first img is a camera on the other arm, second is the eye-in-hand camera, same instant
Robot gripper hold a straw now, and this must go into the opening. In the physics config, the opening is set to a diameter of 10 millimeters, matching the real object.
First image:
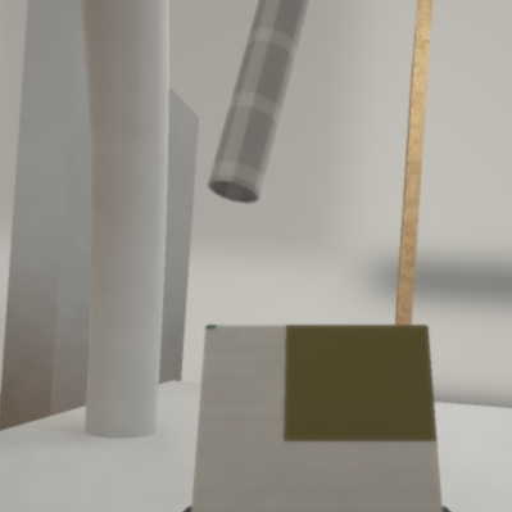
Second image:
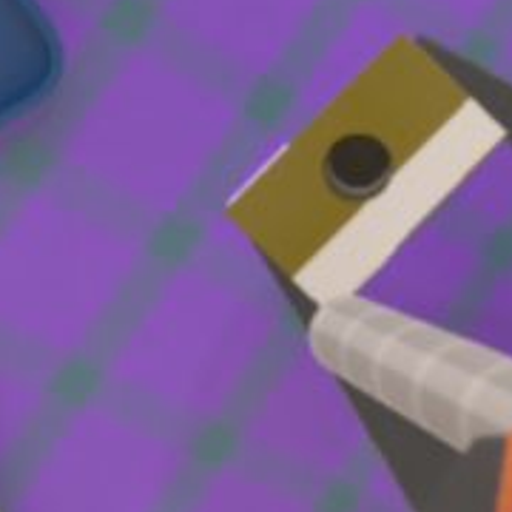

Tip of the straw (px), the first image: (233, 191)
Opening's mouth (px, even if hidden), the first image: (314, 348)
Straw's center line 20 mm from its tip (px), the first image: (259, 92)
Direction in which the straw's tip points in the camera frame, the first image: [-0.21, 0.95, -0.21]
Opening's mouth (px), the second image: (357, 168)
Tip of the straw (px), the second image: (346, 333)
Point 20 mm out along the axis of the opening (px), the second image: (356, 176)
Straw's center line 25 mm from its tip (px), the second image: (407, 364)
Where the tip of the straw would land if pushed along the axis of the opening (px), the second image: (349, 302)
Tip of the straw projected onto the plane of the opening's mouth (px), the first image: (225, 322)
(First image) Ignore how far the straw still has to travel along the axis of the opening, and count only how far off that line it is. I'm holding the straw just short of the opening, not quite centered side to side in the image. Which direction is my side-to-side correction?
Rightward.
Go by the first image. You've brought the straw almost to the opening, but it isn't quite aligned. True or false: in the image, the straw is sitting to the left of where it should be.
True
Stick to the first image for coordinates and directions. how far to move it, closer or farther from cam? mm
farther, 11.5 mm
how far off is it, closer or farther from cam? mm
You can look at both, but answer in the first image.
closer, 11.5 mm
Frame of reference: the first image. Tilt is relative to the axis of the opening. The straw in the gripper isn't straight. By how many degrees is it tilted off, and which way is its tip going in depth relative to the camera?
11°, tip away from the camera
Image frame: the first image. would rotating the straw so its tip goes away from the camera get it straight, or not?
no
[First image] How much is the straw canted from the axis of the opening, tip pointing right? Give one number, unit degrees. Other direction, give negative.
-11
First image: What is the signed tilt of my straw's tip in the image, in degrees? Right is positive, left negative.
-11°
